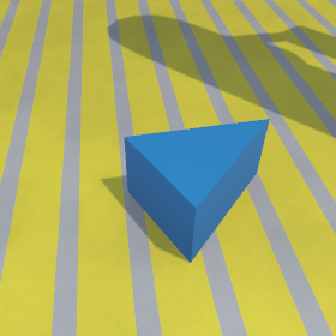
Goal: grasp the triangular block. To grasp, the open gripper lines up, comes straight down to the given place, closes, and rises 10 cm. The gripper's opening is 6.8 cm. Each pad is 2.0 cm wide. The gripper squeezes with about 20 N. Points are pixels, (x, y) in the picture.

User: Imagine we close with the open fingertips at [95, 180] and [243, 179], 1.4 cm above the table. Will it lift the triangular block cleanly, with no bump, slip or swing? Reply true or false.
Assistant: false
